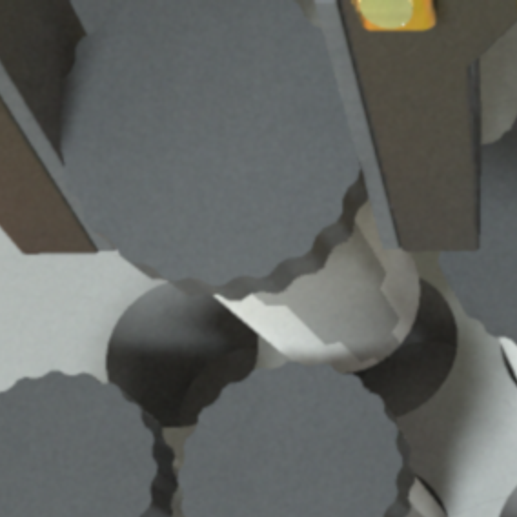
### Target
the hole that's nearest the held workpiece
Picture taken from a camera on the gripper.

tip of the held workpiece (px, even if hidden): (337, 291)
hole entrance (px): (378, 344)
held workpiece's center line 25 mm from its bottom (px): (299, 244)
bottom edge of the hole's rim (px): (375, 421)
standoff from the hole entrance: 21.2 mm
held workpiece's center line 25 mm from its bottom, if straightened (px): (277, 205)
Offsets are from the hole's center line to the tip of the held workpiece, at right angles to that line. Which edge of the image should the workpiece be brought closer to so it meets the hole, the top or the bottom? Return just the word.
top
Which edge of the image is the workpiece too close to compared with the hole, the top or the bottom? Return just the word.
bottom
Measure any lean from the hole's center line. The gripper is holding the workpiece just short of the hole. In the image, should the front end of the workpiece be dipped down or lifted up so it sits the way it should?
down
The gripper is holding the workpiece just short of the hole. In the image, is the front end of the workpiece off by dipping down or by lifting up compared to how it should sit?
up
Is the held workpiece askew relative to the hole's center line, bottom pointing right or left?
left
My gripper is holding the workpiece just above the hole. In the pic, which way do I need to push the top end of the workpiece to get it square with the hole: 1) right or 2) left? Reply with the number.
2
